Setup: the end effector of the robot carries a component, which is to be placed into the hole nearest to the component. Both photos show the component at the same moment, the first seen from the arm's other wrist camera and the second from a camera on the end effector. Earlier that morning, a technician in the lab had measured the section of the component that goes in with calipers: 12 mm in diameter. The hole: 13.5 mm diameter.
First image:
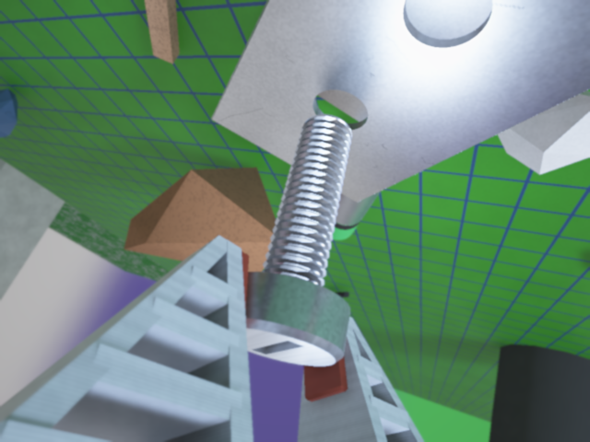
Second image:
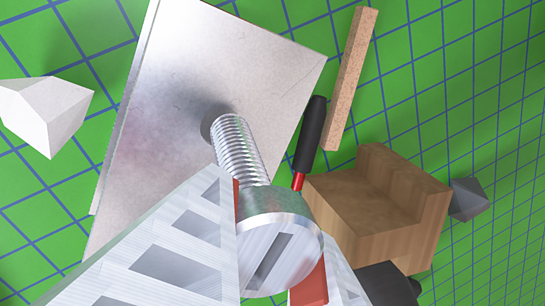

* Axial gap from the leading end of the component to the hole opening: 5.8 mm
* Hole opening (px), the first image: [339, 111]
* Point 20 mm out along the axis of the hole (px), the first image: [313, 181]

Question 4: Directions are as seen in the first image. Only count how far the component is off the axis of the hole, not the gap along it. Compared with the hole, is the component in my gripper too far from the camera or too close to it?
It's too far from the camera.

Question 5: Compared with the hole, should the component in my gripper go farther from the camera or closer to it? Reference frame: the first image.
It should go closer to the camera.

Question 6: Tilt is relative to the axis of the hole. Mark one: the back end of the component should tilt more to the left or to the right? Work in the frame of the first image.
left
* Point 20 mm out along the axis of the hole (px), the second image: [238, 154]
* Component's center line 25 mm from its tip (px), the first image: [305, 222]
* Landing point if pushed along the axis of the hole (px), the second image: [225, 123]

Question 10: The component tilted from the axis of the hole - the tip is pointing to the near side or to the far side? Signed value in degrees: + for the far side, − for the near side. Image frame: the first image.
7.5

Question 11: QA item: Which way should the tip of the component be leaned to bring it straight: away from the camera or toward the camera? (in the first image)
The tip should be leaned 7.5° toward the camera.
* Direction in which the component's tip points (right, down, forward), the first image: [0.23, -0.84, 0.49]
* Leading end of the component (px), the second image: [229, 130]
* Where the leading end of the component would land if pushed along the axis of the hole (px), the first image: [334, 113]
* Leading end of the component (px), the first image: [326, 132]
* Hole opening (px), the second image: [221, 127]

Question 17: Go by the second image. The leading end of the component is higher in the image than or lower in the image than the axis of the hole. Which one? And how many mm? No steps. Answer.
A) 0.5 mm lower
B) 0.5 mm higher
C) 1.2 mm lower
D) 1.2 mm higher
D

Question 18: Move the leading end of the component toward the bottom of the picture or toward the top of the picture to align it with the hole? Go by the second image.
Down
